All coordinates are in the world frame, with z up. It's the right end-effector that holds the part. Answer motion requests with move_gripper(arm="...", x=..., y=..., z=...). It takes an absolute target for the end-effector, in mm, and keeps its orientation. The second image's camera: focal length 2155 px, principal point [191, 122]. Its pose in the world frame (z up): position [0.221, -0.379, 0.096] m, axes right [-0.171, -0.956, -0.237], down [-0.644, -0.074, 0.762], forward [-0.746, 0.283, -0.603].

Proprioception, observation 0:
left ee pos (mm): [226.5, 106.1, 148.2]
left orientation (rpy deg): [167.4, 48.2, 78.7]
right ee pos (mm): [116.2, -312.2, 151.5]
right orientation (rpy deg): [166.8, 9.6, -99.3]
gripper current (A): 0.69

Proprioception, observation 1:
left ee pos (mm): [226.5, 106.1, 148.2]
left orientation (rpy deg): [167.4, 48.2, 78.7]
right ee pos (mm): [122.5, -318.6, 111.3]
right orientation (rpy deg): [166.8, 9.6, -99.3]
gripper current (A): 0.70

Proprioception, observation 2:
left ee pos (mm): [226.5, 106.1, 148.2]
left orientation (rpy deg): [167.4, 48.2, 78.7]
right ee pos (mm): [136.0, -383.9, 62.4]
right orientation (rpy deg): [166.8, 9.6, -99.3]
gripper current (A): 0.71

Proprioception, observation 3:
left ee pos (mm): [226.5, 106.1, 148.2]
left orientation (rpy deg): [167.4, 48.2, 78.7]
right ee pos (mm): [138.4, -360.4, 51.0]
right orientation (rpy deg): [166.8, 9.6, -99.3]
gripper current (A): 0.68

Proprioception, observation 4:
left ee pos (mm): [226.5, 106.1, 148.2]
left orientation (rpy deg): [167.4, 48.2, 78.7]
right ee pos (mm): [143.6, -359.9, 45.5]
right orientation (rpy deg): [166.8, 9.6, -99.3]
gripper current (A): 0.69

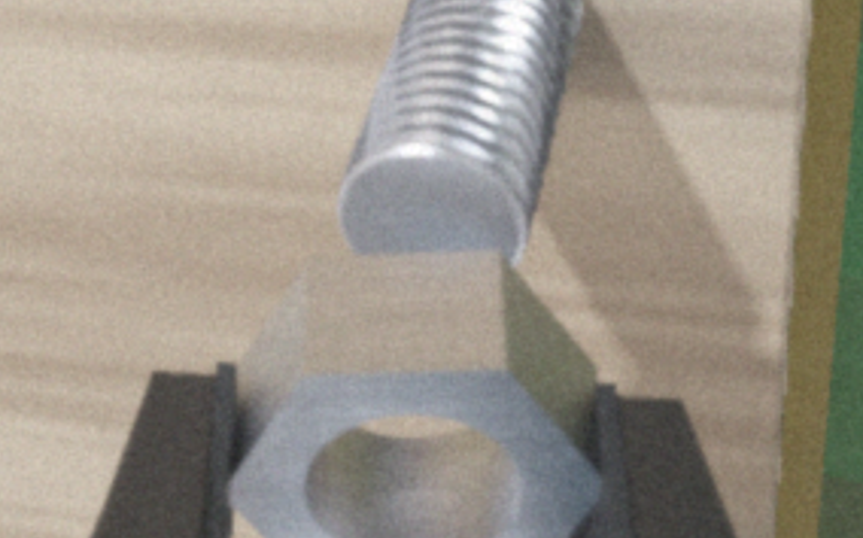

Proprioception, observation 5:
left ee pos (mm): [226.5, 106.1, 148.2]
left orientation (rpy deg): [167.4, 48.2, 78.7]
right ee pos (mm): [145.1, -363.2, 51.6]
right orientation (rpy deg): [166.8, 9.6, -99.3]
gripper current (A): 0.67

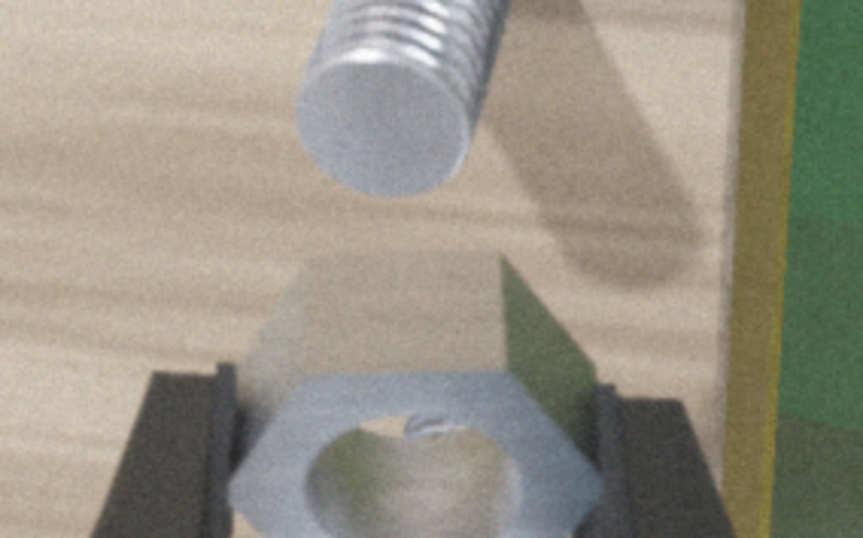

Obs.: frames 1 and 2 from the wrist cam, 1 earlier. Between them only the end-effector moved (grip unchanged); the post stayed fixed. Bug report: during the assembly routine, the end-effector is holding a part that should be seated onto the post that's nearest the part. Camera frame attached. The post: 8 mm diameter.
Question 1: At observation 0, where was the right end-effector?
[116.2, -312.2, 151.5]

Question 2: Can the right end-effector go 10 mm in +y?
move_gripper(arm="right", x=145.1, y=-353.2, z=51.6)

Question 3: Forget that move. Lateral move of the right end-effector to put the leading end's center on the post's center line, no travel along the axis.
move_gripper(arm="right", x=150.4, y=-360.3, z=50.2)
